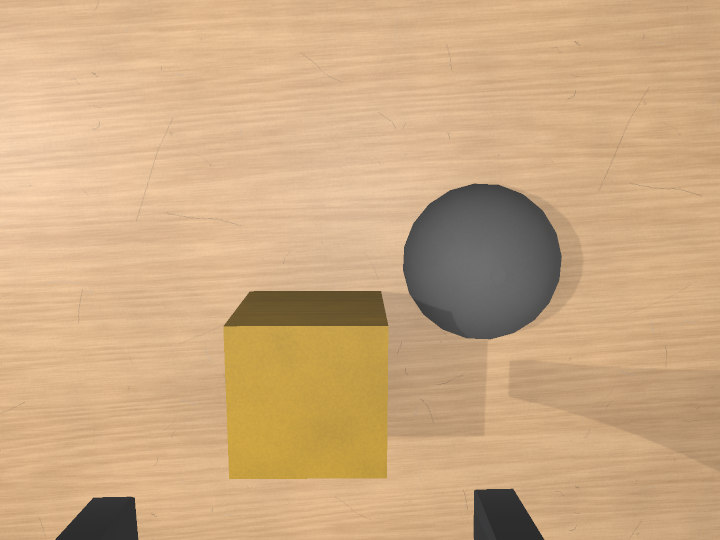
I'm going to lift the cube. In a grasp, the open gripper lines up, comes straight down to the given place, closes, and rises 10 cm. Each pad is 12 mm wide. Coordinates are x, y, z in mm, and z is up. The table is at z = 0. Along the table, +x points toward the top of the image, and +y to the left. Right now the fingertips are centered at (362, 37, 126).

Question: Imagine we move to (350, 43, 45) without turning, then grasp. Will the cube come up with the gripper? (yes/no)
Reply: yes

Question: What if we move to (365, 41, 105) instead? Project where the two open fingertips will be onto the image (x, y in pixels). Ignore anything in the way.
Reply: (150, 449) and (437, 443)

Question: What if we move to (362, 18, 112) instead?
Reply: (248, 480) and (549, 474)

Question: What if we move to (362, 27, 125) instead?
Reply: (189, 517) and (522, 510)
